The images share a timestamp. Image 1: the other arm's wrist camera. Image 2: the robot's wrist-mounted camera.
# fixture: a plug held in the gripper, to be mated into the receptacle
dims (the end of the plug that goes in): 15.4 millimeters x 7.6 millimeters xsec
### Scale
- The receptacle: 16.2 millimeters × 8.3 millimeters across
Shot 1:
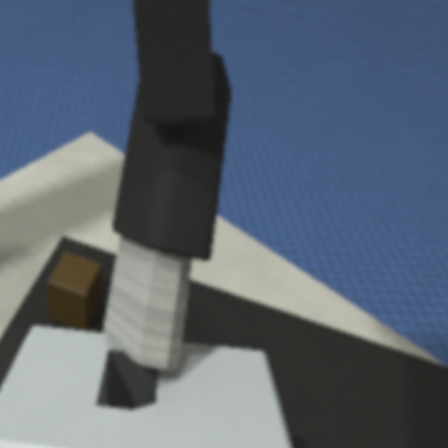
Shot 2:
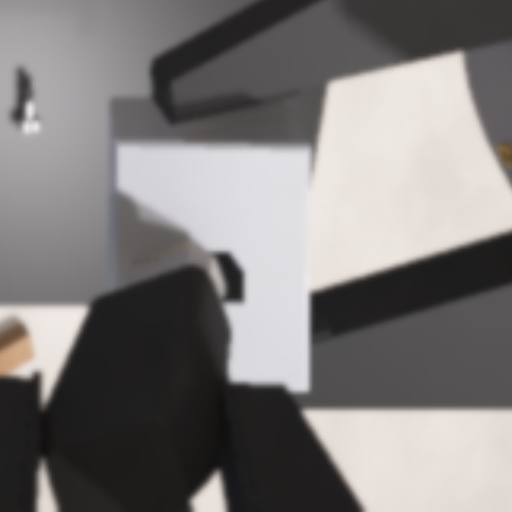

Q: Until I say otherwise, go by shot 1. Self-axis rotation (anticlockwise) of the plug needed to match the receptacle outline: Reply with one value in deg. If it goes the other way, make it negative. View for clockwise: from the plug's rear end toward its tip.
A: -25
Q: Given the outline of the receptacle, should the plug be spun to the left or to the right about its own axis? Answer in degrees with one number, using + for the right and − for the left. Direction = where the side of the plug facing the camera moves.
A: -25
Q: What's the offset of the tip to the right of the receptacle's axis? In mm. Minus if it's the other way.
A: 1.7
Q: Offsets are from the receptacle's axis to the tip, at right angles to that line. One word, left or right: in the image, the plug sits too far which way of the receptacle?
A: right
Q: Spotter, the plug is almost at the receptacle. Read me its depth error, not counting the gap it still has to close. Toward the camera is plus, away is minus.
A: -4.2 mm
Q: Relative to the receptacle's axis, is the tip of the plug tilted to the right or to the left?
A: left
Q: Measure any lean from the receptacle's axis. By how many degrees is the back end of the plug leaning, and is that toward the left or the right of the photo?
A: 10°, toward the right.
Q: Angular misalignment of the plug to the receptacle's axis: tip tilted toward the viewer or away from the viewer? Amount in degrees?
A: toward, 13°
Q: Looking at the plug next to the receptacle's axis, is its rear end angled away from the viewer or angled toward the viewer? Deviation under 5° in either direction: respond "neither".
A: away
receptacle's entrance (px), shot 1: [129, 378]
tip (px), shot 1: [141, 352]
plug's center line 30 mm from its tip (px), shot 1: [172, 153]
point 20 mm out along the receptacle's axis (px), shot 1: [131, 234]
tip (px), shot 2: [171, 273]
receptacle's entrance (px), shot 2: [196, 276]
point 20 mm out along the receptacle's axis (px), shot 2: [216, 370]
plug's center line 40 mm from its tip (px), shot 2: [128, 433]
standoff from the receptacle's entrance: 1.8 mm
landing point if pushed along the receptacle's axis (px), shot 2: [170, 266]
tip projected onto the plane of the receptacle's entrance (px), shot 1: [141, 365]
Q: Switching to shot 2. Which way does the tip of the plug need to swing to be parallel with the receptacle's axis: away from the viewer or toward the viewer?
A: toward
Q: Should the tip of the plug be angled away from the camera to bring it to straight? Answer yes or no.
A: no
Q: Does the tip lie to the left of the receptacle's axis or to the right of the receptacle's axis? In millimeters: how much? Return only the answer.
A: left, 3.9 mm
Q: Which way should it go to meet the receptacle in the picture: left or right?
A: Right
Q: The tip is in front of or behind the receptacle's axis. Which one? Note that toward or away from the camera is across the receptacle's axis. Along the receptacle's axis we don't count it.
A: in front
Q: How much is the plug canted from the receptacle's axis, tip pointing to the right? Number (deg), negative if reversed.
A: 11
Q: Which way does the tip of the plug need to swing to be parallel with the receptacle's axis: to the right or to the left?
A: left
